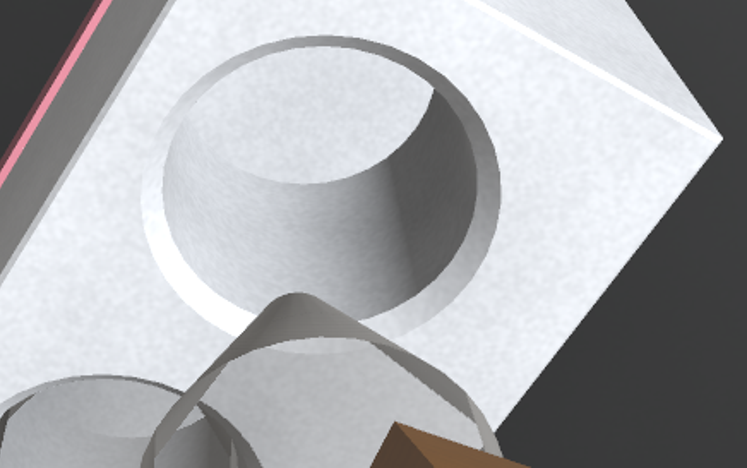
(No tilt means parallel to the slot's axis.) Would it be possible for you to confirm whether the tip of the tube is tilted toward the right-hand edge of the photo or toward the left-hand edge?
It is tilted toward the left-hand edge.

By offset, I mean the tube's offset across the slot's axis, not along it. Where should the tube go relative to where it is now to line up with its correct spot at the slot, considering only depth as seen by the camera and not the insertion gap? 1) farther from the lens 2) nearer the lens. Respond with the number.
2

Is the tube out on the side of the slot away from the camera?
Yes

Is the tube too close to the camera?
No.

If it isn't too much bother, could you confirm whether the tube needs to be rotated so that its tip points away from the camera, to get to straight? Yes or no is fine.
No

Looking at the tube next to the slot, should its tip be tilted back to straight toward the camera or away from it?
Its tip should be tilted back toward the camera.

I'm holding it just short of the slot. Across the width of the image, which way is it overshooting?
To the left.
